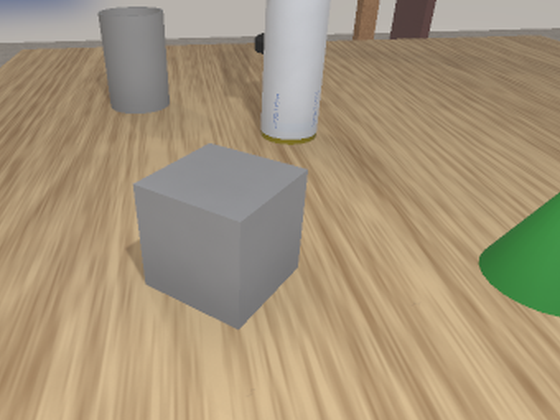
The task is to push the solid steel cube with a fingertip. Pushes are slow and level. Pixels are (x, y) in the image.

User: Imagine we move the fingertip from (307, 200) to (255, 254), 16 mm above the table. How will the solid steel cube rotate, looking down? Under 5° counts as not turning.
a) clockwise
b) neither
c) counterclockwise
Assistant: a
